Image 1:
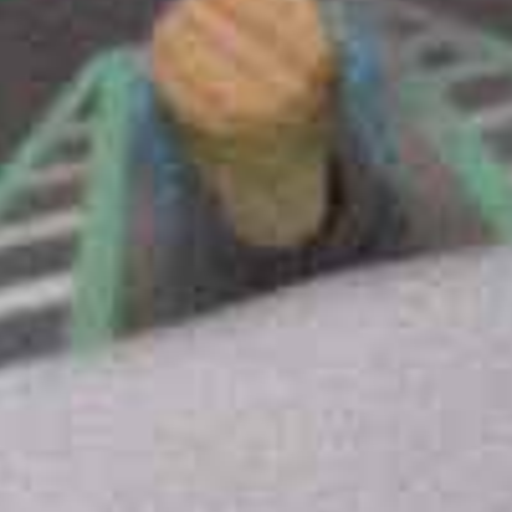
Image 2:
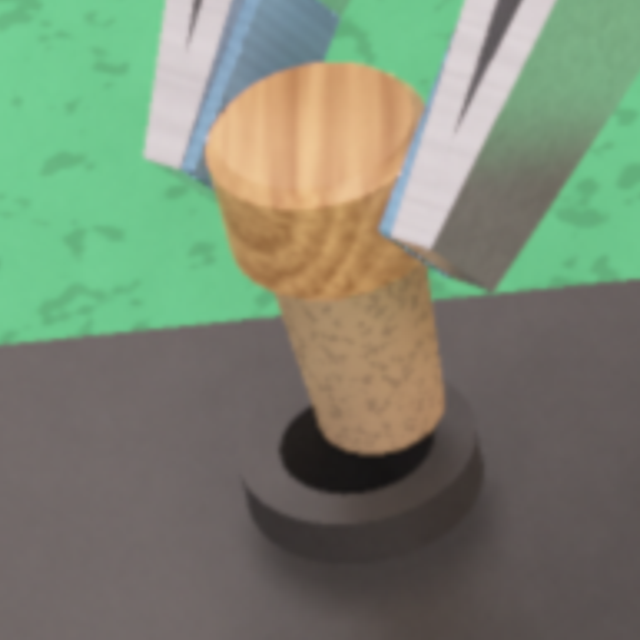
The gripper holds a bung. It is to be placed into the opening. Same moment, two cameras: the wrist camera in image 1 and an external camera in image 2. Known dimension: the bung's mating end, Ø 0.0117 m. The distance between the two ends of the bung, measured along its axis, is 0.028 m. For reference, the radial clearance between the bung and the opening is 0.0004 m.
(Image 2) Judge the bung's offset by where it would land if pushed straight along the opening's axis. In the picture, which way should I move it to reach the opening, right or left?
left
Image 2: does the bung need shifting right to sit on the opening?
no
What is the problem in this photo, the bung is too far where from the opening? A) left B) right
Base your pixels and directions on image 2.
B
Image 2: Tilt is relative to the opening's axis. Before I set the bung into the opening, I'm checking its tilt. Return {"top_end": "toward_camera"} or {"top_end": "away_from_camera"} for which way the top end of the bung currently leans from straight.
{"top_end": "toward_camera"}
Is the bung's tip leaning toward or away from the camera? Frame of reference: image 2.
It's leaning away from the camera.
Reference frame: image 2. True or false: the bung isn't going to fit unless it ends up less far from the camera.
True
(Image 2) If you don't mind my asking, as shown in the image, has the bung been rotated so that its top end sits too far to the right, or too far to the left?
Its top end sits 2° too far to the left.
